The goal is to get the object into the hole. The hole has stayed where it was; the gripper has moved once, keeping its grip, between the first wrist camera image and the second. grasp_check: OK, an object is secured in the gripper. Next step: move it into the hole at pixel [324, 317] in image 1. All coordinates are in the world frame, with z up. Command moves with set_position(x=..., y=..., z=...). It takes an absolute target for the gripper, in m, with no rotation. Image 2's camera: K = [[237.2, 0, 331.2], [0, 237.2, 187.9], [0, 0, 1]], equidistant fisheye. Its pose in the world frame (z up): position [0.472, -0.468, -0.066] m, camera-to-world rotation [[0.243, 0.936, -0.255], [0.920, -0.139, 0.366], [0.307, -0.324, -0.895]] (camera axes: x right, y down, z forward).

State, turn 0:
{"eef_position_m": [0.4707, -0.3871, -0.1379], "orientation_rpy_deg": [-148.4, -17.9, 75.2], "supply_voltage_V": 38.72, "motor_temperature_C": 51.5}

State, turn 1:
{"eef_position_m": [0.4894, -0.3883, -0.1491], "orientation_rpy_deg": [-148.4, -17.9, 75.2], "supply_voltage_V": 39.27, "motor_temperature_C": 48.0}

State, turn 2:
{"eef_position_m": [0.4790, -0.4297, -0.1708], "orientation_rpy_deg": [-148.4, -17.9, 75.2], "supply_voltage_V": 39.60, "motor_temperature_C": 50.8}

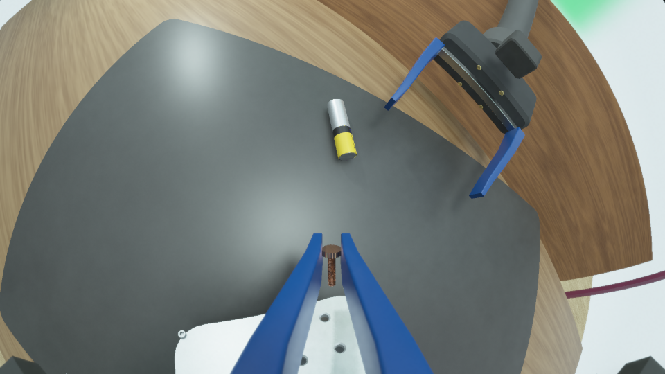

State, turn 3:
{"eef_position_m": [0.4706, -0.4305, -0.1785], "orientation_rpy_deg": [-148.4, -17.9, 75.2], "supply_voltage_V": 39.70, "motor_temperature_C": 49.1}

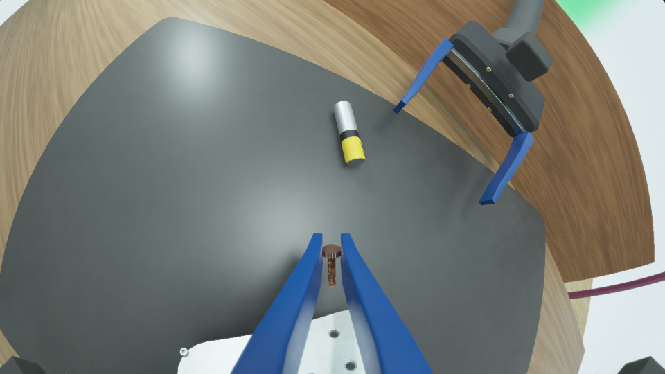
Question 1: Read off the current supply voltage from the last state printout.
39.70 V
